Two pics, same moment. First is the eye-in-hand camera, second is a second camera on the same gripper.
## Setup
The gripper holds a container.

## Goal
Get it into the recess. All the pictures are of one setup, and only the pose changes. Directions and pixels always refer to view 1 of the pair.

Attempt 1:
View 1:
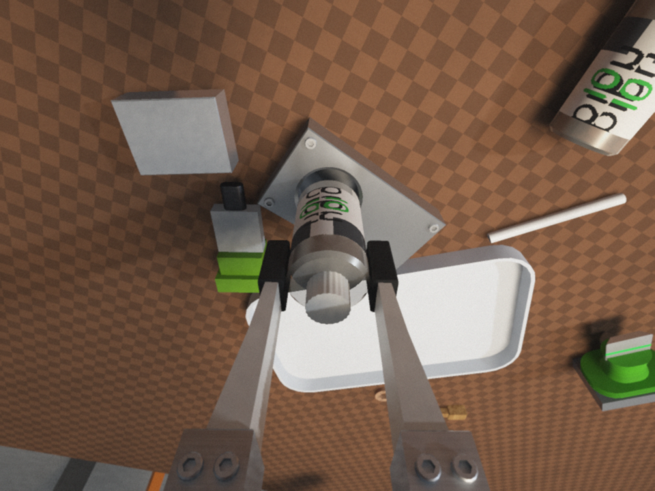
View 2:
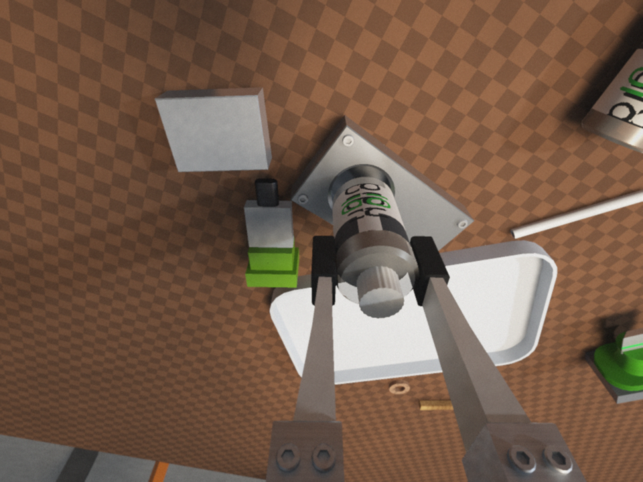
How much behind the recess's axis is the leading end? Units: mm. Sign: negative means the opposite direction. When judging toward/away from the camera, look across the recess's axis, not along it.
0.0
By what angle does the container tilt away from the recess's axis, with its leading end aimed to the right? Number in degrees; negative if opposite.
0.0
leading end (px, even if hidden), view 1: (328, 206)
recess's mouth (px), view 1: (328, 199)
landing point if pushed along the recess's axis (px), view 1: (328, 199)
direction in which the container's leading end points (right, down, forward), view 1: [0.01, -0.60, 0.80]

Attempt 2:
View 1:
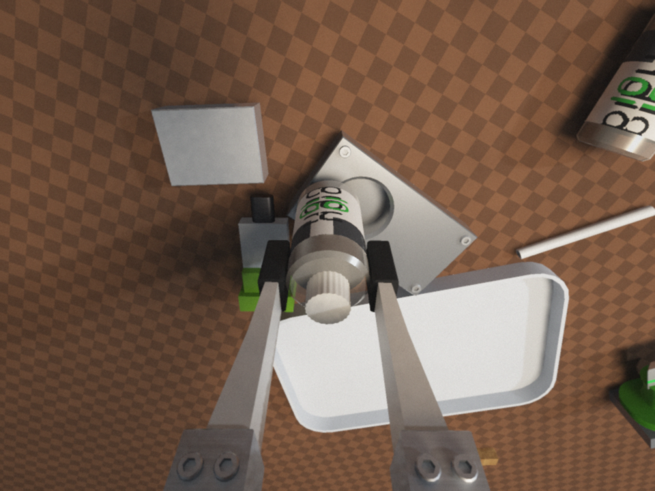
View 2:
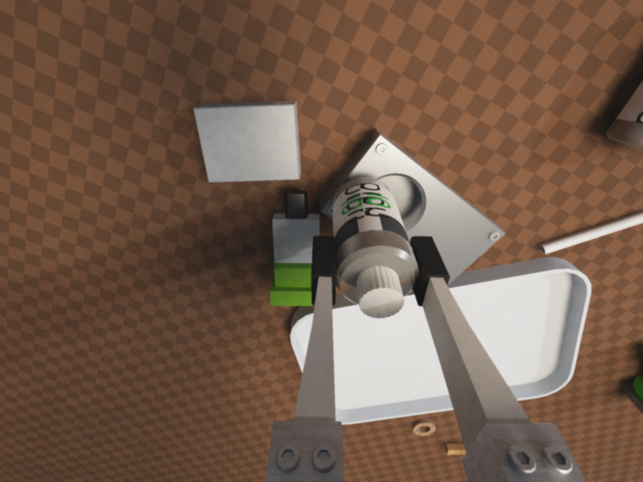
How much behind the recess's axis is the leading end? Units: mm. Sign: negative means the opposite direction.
-6.0
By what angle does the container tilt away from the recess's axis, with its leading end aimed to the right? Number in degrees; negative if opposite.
+1.7
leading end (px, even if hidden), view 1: (328, 206)
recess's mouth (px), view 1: (359, 210)
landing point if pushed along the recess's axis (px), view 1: (328, 204)
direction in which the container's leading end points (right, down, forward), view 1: [0.01, -0.60, 0.80]
